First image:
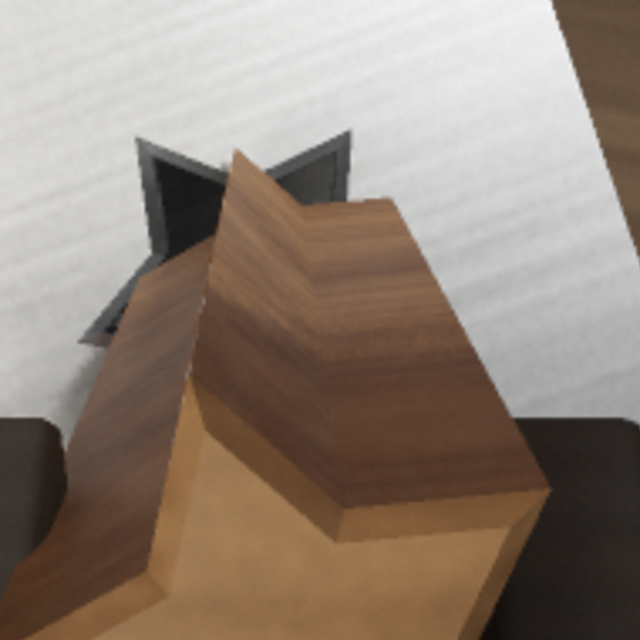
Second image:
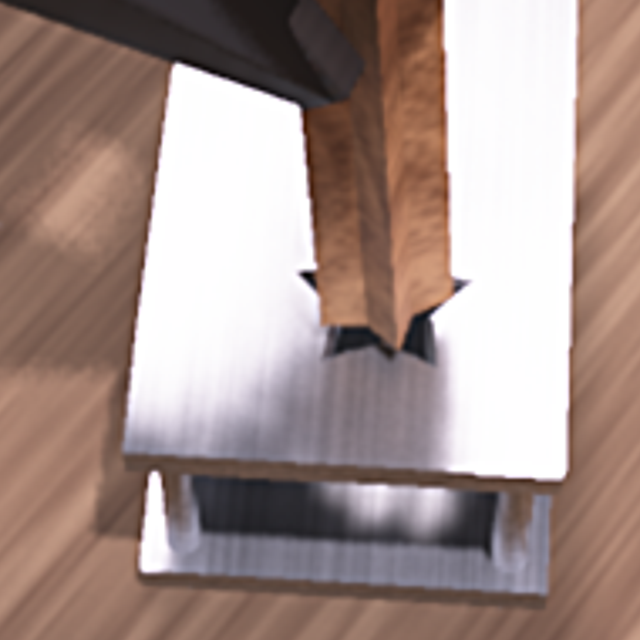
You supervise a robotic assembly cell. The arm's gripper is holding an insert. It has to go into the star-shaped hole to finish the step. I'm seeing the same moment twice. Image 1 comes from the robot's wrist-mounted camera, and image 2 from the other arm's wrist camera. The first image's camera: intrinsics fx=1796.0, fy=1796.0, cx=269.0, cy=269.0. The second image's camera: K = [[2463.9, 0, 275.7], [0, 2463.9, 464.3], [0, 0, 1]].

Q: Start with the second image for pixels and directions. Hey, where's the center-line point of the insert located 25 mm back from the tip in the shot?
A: (374, 178)
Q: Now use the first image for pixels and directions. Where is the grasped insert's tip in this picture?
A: (278, 276)
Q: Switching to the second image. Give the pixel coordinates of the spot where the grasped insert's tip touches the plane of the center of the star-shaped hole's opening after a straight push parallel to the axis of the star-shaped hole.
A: (382, 313)
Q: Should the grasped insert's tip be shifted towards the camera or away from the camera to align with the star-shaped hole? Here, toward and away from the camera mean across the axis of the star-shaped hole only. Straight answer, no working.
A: away
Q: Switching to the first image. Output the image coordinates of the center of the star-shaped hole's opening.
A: (248, 280)
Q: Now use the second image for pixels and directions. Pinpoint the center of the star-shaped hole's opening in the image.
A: (383, 300)
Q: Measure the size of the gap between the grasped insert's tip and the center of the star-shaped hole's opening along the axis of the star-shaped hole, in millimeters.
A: 3
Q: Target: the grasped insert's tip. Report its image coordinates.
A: (382, 298)
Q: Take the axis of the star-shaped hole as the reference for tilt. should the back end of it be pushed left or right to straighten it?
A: right
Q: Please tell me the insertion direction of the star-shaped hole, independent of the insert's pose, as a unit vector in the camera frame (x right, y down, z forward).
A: [0.03, 0.52, 0.85]
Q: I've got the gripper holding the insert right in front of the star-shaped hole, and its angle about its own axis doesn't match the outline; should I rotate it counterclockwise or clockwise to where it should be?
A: Rotate it 20° counterclockwise.
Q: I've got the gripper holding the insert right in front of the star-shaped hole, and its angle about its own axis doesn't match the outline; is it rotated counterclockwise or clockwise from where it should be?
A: It's rotated 20° clockwise from where it should be.
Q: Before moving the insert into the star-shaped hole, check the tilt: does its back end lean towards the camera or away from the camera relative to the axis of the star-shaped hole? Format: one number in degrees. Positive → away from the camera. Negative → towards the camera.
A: 1
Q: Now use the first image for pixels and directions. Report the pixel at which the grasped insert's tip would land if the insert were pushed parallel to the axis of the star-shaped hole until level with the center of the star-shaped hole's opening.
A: (277, 270)
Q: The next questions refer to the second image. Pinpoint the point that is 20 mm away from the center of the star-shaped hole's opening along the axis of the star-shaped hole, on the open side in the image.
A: (385, 208)
